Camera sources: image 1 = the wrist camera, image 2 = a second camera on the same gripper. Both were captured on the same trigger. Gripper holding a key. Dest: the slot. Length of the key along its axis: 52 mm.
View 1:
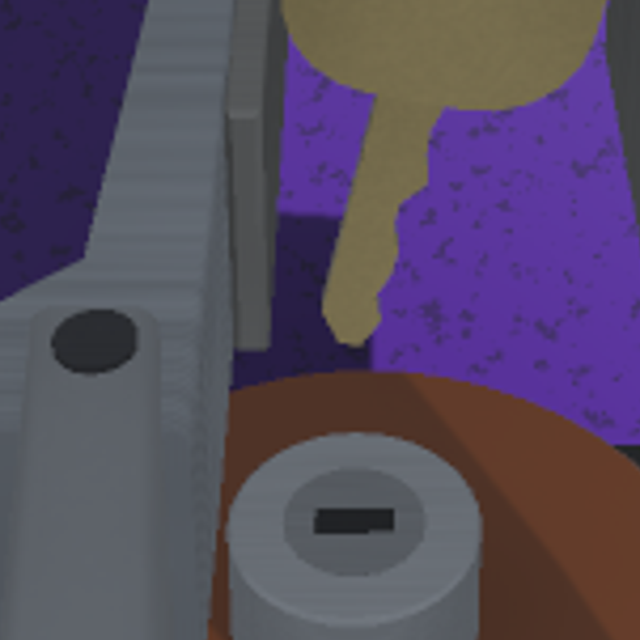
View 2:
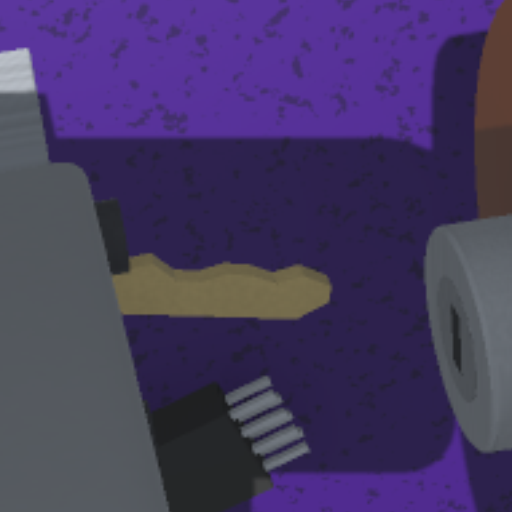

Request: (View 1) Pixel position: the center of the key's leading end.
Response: (349, 336)

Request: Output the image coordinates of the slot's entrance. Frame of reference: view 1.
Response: (354, 520)

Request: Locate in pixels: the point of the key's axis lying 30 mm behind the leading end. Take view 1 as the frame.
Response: (425, 53)

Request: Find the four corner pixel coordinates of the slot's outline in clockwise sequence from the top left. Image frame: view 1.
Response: (314, 508), (394, 508), (394, 533), (314, 533)

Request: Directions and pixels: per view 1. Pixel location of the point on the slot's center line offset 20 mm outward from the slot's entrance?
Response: (353, 337)

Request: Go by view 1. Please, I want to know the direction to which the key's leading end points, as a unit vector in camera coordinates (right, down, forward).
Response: [-0.22, 0.88, 0.43]

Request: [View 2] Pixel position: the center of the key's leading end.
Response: (327, 288)

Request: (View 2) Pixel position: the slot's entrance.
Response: (456, 338)

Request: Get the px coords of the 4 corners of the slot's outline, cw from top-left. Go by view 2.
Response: (451, 301), (460, 317), (462, 376), (453, 359)

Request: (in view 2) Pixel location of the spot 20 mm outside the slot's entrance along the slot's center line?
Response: (245, 372)

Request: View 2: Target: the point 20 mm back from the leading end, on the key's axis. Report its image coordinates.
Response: (131, 282)

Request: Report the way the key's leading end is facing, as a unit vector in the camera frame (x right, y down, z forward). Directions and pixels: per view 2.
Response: [1.00, 0.03, 0.02]

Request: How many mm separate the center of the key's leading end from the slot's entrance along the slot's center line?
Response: 9.3 mm

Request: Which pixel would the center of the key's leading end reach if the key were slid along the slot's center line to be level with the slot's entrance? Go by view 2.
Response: (419, 274)

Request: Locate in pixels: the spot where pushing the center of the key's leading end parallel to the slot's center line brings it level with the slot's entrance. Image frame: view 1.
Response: (350, 416)

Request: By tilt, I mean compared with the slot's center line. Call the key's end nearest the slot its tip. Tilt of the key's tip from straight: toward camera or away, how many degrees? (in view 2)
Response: Away, 6.3°

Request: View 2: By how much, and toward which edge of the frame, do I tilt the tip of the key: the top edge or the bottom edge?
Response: 10.6° toward the top edge

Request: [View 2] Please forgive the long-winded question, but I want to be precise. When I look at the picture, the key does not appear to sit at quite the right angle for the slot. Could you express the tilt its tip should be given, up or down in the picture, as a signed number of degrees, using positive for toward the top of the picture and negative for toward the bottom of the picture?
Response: +10.6°

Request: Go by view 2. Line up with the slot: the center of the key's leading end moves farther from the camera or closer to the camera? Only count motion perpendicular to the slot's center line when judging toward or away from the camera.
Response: closer

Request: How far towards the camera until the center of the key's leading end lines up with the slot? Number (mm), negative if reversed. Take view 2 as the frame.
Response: 10.5

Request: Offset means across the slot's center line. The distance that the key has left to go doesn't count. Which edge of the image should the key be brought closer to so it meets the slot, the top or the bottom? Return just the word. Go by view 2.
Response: bottom

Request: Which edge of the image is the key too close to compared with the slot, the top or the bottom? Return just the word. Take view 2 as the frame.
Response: top
